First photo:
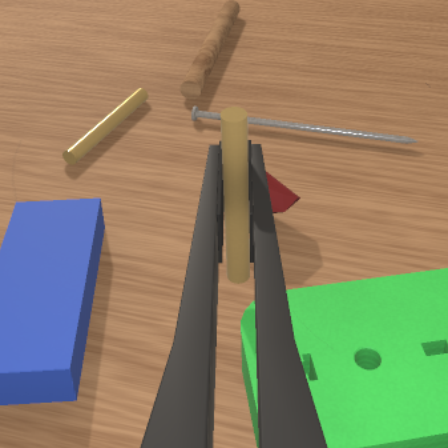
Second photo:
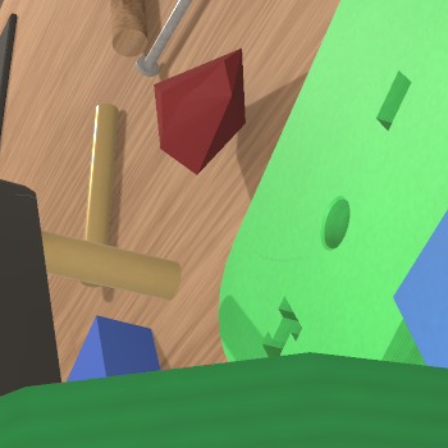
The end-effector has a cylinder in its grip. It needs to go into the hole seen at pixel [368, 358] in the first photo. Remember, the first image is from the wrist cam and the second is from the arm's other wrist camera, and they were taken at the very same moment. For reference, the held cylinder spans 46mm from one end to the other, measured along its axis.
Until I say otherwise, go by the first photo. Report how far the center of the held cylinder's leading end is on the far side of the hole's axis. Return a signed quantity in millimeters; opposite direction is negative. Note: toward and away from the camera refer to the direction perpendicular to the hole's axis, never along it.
17.7
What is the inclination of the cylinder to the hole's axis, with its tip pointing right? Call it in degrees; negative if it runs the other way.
0
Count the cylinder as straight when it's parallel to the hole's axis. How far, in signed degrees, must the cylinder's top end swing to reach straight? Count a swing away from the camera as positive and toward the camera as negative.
+3°
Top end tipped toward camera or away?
toward
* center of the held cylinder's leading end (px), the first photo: [238, 274]
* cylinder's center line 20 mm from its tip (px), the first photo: [236, 211]
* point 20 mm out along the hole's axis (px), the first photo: [375, 290]
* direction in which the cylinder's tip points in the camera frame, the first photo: [0.02, 0.83, 0.55]
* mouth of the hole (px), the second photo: [335, 223]
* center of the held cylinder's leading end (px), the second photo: [172, 280]
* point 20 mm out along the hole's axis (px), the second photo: [170, 178]
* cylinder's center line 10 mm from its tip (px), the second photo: [105, 265]
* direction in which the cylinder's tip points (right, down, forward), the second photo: [0.95, 0.24, 0.20]
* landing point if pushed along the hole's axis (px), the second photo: [206, 289]
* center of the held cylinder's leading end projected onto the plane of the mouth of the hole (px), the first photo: [239, 290]
